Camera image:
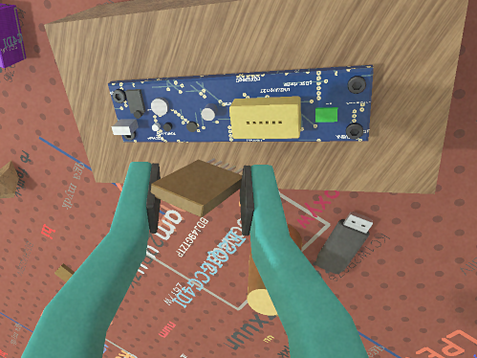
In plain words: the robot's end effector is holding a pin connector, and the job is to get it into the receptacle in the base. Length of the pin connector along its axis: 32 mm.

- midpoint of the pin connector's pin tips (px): (231, 165)
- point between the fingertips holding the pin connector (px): (200, 178)

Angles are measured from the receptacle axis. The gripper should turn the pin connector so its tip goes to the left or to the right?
So the tip goes to the left.

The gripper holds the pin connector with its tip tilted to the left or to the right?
The tip is tilted to the right.
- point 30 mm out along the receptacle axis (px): (250, 160)

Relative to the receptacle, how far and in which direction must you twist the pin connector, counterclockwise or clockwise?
Twist it 12.8° counterclockwise.

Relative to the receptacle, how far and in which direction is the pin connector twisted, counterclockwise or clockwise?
It's twisted 12.8° clockwise.
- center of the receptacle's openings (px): (264, 122)
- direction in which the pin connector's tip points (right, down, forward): [0.52, -0.28, 0.81]
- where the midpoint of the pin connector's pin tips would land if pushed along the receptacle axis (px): (251, 119)

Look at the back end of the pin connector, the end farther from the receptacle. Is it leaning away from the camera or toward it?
Toward it
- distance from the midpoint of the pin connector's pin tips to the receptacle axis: 5.2 mm
